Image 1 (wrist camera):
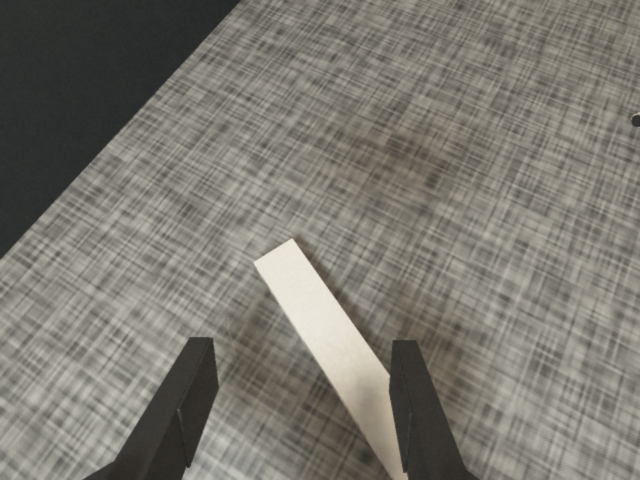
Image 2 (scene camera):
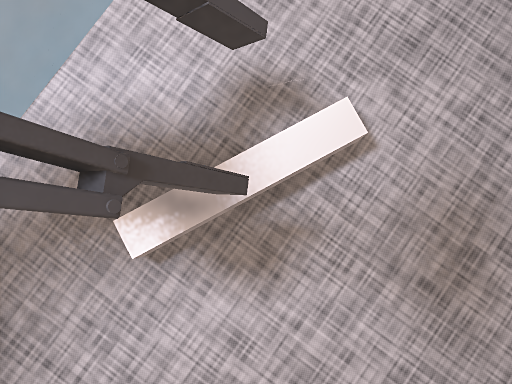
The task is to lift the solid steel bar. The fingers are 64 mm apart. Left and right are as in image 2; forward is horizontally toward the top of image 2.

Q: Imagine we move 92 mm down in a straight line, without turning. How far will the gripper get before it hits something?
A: About 52 mm
